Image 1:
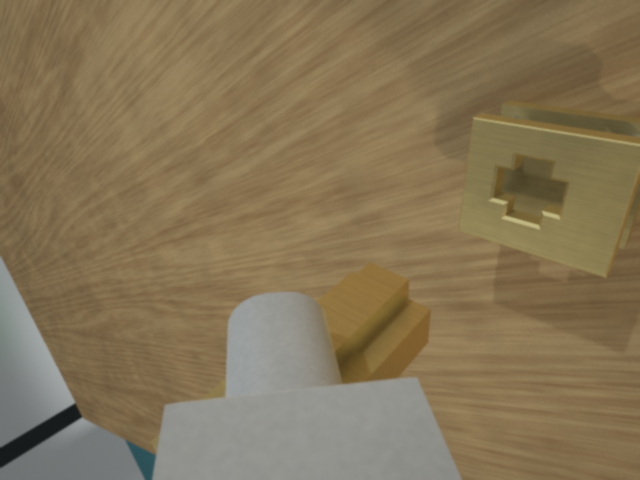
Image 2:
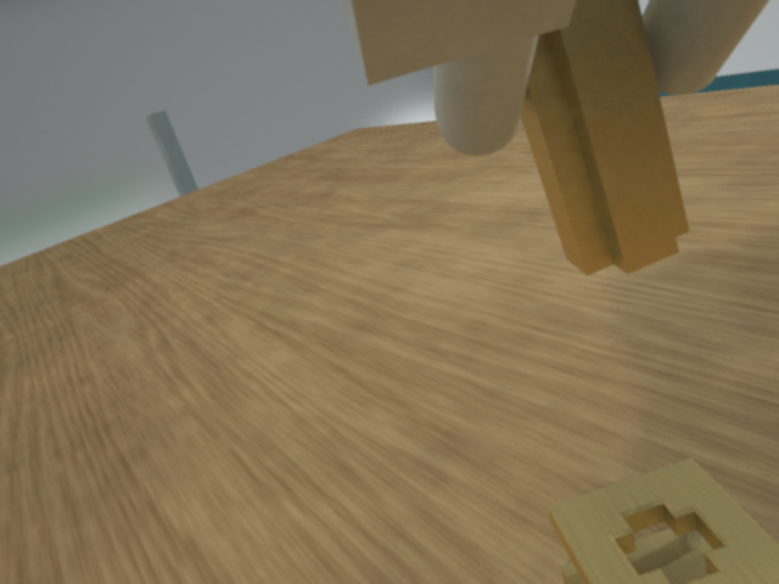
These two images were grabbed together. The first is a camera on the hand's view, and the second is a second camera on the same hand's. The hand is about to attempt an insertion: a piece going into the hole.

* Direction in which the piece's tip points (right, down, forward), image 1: [0.65, -0.48, 0.59]
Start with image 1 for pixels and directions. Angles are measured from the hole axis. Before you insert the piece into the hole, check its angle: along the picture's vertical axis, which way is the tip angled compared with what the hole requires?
Up
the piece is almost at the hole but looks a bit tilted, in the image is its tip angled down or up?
its tip is angled up.
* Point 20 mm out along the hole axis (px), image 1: [499, 213]
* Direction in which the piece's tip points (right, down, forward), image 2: [0.39, 0.84, 0.38]
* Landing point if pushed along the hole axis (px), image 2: [662, 540]
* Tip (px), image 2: [625, 246]
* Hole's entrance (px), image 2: [667, 539]
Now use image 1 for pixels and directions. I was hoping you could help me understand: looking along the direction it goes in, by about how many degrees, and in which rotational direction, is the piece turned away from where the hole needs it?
2° clockwise
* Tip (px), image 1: [388, 305]
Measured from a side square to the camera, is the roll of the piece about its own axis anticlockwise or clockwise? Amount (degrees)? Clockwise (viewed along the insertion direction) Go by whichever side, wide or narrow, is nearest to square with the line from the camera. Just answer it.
Anticlockwise, 30°
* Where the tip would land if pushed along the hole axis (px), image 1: [525, 194]
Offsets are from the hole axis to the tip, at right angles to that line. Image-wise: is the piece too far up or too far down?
Too far down
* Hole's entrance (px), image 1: [526, 191]
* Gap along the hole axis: 73.5 mm
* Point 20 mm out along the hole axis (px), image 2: [659, 472]
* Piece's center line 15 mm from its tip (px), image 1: [342, 351]
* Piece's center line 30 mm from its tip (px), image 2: [580, 82]
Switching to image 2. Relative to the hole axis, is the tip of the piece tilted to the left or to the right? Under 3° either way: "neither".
Right
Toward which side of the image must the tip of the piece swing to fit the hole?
Left
